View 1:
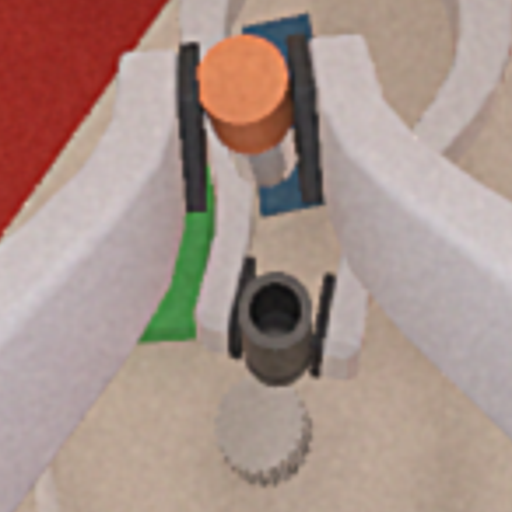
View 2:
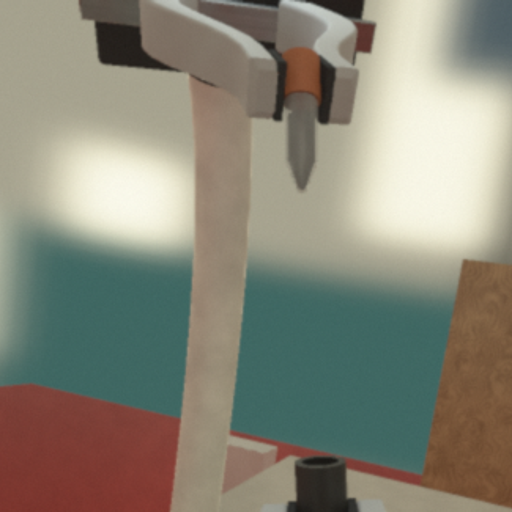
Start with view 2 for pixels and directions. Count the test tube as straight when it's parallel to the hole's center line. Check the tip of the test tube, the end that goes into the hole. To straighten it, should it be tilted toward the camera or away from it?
Away from it
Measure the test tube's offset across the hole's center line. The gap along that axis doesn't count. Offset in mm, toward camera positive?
-5.3 mm
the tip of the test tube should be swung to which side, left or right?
right
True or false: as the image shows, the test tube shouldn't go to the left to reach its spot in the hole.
True
